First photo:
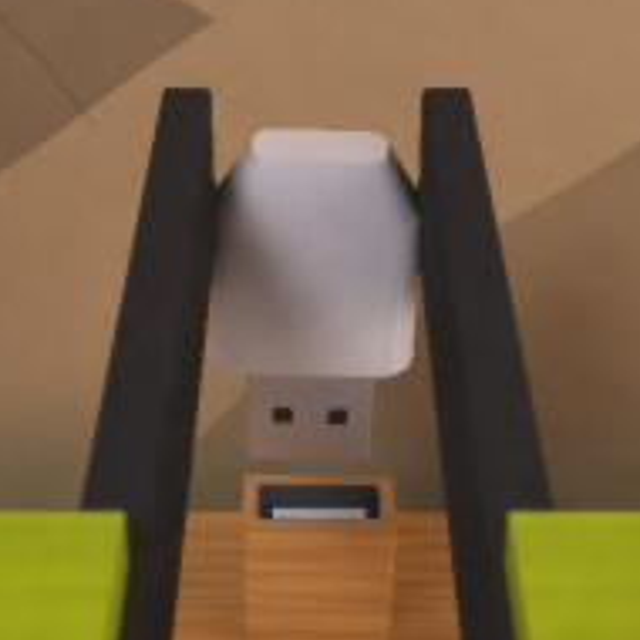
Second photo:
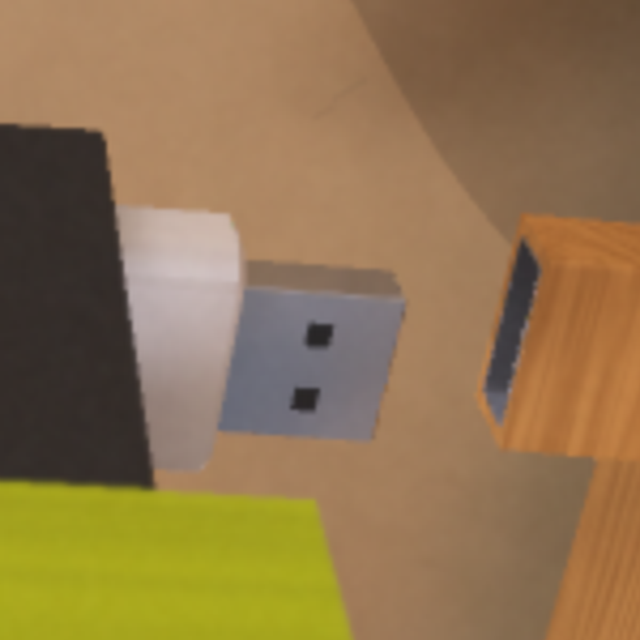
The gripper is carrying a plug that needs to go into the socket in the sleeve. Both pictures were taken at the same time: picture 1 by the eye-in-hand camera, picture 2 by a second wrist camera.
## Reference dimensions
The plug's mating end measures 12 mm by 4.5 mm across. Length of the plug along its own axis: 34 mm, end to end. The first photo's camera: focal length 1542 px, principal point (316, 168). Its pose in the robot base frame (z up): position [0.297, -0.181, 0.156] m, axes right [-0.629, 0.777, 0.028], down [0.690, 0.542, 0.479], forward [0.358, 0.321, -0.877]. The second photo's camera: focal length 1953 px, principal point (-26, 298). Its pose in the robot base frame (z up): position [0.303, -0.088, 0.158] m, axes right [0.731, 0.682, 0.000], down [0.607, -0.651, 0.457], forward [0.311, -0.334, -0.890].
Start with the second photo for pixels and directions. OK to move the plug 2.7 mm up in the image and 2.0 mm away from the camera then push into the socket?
No. Swing the plug's rear end 2.0° away from the camera, pivoting on its leading end. Then make that move, and push it straight in.

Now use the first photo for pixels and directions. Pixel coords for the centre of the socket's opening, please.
(319, 501)

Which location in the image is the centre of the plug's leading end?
(308, 446)

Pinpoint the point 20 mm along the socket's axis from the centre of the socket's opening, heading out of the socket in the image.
(324, 343)

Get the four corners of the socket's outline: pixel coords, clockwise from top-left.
(257, 484), (378, 485), (381, 519), (257, 518)

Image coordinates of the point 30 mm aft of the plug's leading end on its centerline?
(318, 188)

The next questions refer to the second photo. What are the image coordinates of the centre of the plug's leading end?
(384, 357)

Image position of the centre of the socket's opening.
(511, 331)

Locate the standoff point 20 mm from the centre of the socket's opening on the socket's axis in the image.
(240, 307)

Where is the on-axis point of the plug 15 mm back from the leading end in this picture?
(178, 342)

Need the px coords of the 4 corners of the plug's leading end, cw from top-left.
(394, 269), (408, 299), (373, 444), (360, 411)

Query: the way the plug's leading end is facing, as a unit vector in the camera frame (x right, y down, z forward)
[0.99, 0.07, 0.08]

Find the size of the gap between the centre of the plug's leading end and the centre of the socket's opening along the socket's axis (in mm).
9.7 mm

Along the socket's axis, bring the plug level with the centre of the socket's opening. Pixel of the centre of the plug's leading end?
(517, 368)

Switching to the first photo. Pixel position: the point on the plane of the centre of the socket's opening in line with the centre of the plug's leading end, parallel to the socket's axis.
(305, 521)
